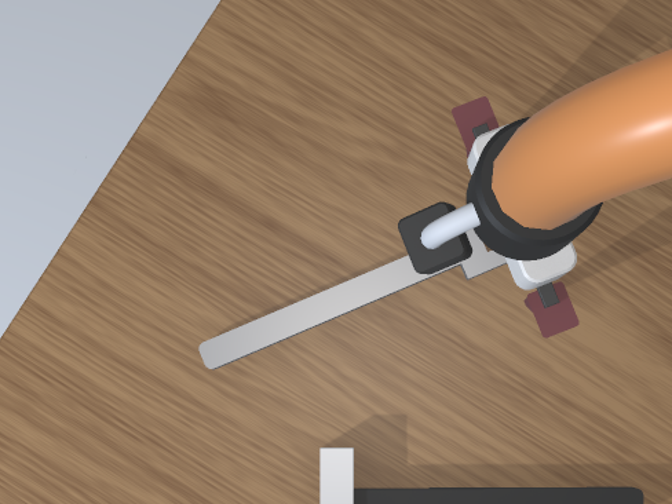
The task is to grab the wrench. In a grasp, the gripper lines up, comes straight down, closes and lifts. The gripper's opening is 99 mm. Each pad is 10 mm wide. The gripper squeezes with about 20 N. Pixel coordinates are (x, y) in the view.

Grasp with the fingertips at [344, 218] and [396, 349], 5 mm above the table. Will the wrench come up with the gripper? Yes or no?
Yes
